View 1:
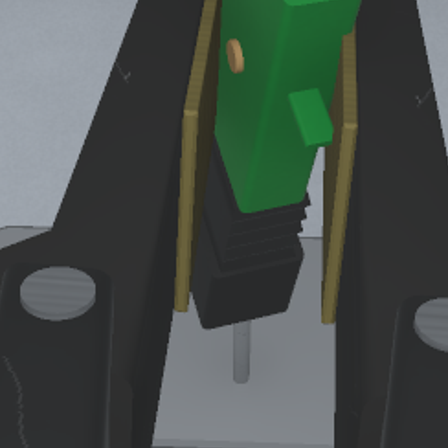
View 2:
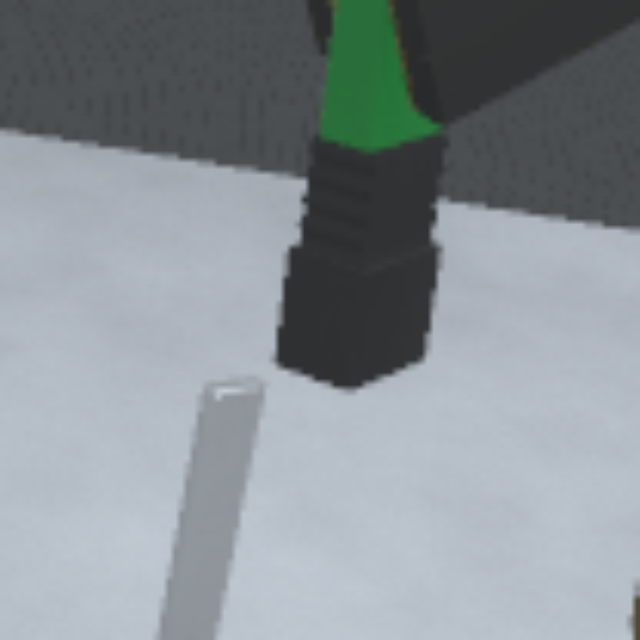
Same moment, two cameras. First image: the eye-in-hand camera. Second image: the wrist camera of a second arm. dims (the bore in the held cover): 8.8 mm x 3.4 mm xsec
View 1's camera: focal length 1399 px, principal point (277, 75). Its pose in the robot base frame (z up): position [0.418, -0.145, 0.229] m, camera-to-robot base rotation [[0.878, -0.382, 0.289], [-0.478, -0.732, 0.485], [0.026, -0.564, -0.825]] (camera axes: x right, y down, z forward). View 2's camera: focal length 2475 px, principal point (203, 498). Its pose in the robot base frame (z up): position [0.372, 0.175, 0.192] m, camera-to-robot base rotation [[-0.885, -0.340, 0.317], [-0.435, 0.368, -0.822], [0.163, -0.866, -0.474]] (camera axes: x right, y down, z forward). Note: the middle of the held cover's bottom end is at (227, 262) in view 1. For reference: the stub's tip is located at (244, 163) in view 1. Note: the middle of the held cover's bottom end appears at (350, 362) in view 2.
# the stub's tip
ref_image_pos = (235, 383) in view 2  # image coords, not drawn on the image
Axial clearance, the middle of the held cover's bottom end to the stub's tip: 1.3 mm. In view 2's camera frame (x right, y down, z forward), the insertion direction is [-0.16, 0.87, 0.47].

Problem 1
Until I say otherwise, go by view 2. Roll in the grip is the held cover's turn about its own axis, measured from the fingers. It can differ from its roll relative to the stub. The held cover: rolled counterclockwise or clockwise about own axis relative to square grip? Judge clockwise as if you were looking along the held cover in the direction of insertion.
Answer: Counterclockwise

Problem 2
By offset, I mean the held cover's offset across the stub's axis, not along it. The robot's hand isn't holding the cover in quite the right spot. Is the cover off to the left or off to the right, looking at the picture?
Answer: It's off to the right.

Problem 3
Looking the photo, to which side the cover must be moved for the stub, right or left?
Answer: Left

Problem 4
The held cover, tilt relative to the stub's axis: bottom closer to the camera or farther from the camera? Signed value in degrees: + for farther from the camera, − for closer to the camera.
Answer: -4

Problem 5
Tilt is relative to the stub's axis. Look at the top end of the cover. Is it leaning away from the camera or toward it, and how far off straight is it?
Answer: Away from the camera, 4 degrees

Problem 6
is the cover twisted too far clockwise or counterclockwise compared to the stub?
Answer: counterclockwise

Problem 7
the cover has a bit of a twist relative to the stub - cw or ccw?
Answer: ccw

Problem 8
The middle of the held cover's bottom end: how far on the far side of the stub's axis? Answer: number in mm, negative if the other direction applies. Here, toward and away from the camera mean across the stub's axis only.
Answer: +8.7

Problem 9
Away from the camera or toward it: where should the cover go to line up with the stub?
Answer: Toward it
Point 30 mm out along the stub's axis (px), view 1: (246, 28)
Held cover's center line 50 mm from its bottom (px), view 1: (279, 24)
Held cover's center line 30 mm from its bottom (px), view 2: (383, 112)
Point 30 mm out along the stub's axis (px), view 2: (282, 136)
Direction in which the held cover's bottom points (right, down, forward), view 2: [-0.10, 0.91, 0.41]
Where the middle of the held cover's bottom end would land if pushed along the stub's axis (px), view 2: (348, 373)
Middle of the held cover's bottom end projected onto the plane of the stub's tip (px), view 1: (227, 267)

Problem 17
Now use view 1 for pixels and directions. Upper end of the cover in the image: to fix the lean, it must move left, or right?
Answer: left

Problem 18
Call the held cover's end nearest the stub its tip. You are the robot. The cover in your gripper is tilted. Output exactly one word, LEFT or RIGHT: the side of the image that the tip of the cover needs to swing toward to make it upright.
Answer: RIGHT

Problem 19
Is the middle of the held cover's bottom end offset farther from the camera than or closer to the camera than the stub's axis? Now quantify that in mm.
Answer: Closer, 15.1 mm

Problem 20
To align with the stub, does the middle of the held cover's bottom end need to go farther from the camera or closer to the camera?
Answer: Farther
